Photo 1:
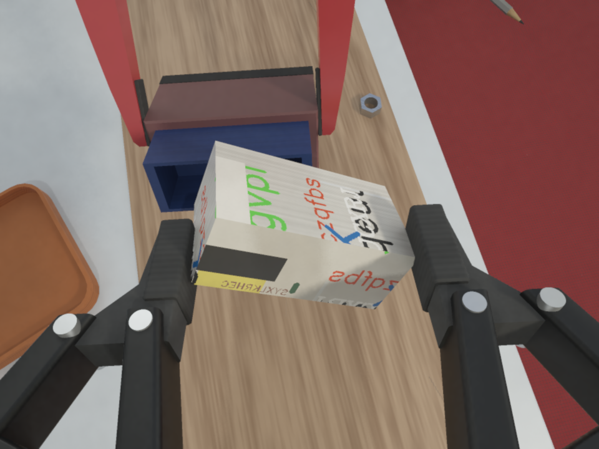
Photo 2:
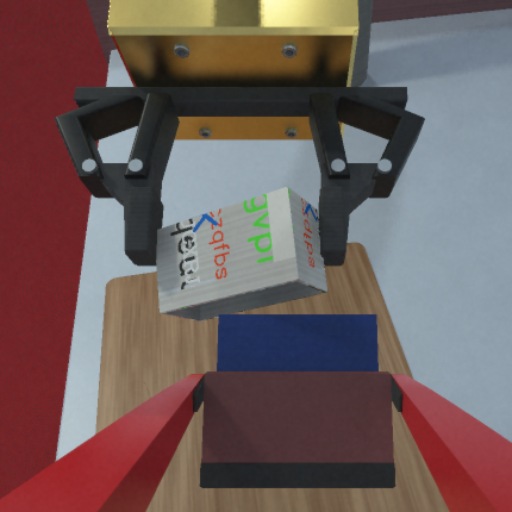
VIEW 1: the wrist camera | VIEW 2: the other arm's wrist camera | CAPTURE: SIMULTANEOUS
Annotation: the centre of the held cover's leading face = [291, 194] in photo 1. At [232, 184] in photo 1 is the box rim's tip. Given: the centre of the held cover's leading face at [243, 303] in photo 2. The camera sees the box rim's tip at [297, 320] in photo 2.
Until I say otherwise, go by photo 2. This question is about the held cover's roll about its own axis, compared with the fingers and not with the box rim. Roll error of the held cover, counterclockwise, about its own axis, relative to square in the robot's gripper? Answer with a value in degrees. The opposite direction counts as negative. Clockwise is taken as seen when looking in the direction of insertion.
-26

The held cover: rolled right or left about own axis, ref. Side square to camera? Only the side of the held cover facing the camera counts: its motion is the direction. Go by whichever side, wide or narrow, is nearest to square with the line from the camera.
Left

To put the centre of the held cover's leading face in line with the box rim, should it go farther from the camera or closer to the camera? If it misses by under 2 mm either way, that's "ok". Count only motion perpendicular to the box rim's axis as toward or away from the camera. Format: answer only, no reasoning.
ok

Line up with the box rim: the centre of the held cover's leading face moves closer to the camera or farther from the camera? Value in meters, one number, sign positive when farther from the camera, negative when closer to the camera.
-0.0012

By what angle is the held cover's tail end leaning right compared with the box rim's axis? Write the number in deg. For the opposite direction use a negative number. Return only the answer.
-7

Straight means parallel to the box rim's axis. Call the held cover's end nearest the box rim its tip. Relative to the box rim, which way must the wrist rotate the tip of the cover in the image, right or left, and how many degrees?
Left, 7 degrees

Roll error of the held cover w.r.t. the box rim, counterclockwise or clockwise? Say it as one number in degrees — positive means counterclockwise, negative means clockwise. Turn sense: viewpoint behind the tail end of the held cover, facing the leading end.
-26

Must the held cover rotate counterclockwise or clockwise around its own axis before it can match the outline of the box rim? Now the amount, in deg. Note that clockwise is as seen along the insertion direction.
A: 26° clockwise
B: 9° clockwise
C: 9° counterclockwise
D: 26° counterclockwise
D

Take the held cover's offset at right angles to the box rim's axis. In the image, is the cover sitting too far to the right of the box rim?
No

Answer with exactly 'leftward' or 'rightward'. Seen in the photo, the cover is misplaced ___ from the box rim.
leftward
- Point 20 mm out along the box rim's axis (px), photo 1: [226, 233]
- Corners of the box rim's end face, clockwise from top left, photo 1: [142, 163], [311, 153], [313, 203], [161, 212]
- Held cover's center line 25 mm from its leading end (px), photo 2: [236, 229]
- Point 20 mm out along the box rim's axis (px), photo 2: [297, 259]
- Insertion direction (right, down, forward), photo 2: [0.00, 0.98, -0.19]
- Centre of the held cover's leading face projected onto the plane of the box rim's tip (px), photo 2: [242, 320]
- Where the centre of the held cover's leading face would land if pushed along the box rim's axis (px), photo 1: [291, 181]

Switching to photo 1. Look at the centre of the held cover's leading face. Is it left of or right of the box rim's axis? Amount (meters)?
Right, 0.0172 m
